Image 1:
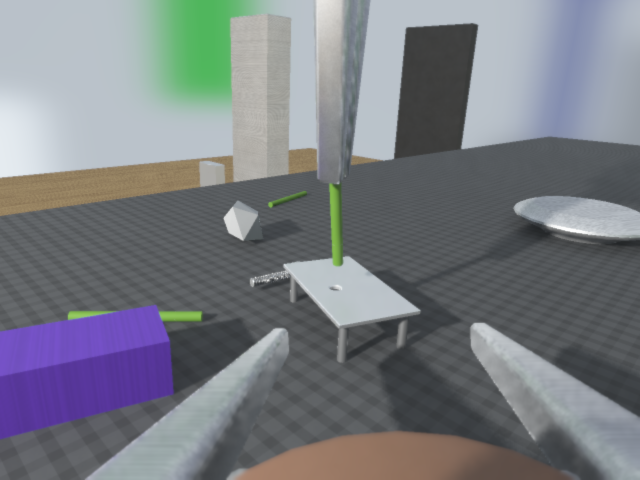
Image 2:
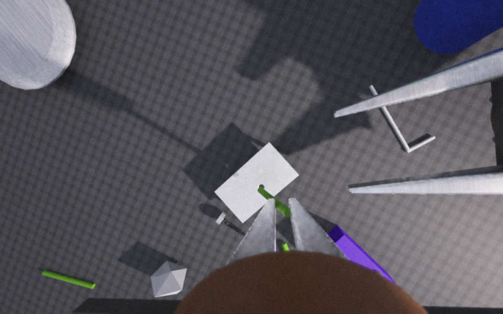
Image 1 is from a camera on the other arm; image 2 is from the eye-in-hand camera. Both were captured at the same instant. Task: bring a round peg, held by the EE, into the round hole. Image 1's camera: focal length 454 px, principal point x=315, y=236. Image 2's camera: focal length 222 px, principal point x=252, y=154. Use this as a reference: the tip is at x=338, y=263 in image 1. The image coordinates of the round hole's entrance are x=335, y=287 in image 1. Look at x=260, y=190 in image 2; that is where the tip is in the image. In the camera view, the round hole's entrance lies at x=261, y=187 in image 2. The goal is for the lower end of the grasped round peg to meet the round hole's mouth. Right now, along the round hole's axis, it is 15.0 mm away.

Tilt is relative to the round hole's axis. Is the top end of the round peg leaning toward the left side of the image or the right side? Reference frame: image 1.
Left side

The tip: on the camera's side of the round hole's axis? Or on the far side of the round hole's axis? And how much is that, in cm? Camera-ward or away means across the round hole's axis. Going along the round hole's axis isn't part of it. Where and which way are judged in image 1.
camera's side, 0.02 cm

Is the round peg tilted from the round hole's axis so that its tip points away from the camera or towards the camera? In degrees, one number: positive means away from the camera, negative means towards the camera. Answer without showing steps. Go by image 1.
19

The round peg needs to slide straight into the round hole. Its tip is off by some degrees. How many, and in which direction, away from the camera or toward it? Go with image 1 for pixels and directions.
19 degrees, away from the camera.
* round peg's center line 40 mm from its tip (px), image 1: x=336, y=202
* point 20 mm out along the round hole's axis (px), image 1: x=337, y=254
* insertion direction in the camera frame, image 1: [-0.04, 0.95, 0.32]
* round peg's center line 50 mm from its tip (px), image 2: x=276, y=203
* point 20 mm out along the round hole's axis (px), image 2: x=259, y=192
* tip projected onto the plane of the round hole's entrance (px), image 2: x=261, y=186
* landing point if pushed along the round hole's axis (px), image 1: x=336, y=287
